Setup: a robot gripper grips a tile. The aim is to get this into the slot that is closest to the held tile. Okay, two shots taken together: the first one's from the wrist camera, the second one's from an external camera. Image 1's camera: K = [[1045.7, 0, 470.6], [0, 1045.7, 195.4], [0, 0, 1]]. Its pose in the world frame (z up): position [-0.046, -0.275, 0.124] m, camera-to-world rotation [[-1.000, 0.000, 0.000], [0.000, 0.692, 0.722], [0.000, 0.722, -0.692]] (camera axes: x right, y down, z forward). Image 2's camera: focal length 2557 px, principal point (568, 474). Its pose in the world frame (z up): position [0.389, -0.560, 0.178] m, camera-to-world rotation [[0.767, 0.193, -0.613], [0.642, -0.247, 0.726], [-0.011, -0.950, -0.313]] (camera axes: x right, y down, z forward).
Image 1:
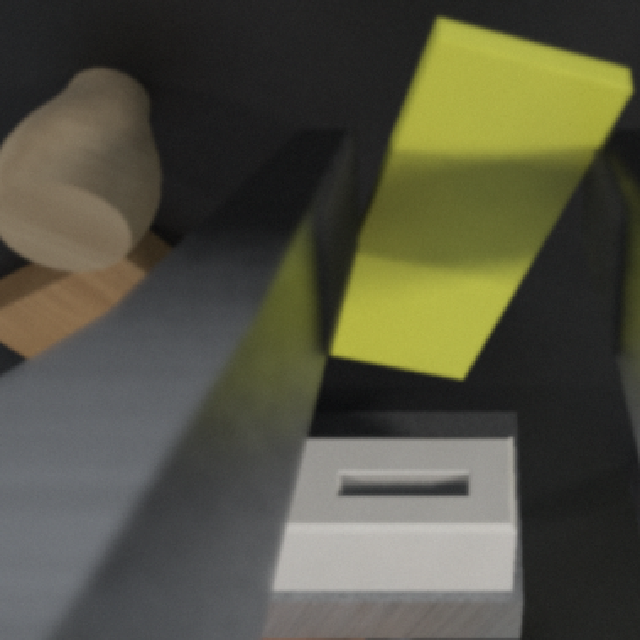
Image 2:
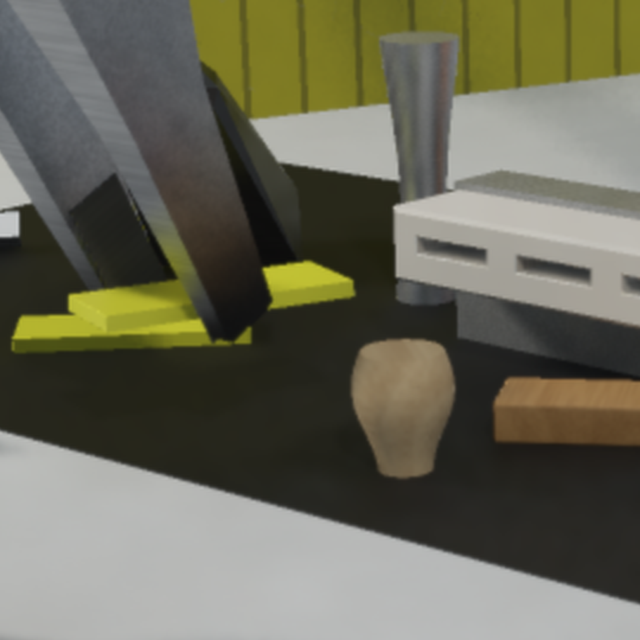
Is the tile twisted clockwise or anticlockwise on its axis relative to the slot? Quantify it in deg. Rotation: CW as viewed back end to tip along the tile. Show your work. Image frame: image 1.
Across its tip, its midline runs from (315, 341) to (462, 369)
Matched to the slot, that would run from (315, 341) to (462, 369)
So it's rolled about 0°
So: 0°
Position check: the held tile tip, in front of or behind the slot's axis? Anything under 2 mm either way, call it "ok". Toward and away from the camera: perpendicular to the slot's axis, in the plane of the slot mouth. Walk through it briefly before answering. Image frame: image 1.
Image 1: tip at (390, 355), slot at (403, 483)
Image 2: tip at (332, 278), slot at (450, 252)
Let g be the gap along the axis, d the offset away from image 1's camera, and s the offset to the right in image 1
s ≈ -0.1 mm
In image 1 it looks 18.8 mm out along the axis: 0.48 g + 0.88 d = 18.8
In image 2 it looks 28.8 mm out along the axis: 0.7 g + 0.14 d + 0.7 s = 28.8
Solving: g = 41.5 mm, d = -1.3 mm
So: ok
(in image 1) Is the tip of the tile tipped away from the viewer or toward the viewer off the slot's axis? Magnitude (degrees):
away, 3°
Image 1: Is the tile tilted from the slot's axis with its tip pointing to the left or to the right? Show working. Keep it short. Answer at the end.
Tip at (390, 355)
50 mm back along its center line: (501, 125)
If it were straight, that would be at (366, 106)
The difference has a component of 133.3 px to the right
At about 8.5 px/mm, that's 133.3 / 8.5 = 15.7 mm
Its back end leans asin(15.7 / 50) = 18° that way, so its tip points to the left
So: left
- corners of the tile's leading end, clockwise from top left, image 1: (317, 331), (462, 359), (462, 380), (314, 352)
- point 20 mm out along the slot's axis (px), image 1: (397, 424)
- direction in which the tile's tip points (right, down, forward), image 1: [-0.32, 0.65, 0.69]
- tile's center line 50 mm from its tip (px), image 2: (134, 306)
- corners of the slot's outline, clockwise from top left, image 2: (416, 237), (485, 250), (486, 267), (416, 253)
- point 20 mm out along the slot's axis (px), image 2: (395, 267)
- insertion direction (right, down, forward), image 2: [0.64, -0.25, 0.73]
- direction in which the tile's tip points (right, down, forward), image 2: [0.85, -0.17, 0.50]
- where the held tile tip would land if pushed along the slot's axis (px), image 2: (450, 246)
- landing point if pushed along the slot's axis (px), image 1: (403, 490)
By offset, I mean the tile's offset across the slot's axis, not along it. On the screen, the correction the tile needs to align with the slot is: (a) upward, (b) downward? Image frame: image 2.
(b) downward
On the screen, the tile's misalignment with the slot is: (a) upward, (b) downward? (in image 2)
(a) upward
